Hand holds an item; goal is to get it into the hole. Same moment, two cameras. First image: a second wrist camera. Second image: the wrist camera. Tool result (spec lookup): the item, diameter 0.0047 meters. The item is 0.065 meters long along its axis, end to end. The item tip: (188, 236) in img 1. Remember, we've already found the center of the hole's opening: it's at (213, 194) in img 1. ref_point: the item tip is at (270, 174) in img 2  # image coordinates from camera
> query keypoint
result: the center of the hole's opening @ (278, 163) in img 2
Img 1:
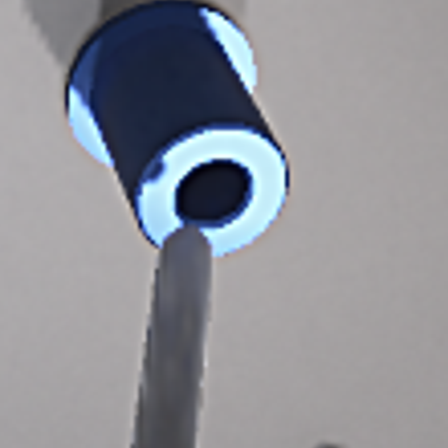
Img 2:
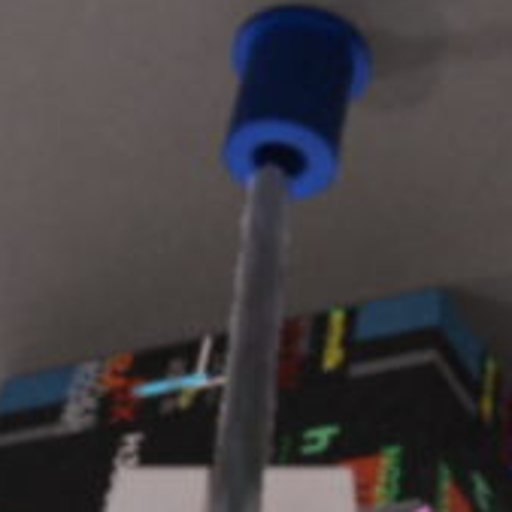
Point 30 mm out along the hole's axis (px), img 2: (233, 375)
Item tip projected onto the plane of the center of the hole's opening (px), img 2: (277, 141)
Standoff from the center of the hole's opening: 5.2 mm
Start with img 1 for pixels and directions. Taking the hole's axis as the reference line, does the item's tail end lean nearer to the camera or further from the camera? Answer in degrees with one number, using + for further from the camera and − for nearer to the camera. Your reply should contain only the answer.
-14
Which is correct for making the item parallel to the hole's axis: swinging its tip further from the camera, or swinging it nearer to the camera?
Nearer
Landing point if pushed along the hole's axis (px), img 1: (172, 201)
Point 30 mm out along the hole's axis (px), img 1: (325, 420)
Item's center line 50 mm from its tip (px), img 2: (242, 458)
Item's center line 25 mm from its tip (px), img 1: (168, 407)
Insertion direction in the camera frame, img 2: [0.12, -0.59, 0.80]
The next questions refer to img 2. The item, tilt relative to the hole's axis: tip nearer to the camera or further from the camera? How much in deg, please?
Further, 20°
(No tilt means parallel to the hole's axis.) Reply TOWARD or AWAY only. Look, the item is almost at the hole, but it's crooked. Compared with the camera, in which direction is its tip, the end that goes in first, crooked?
AWAY
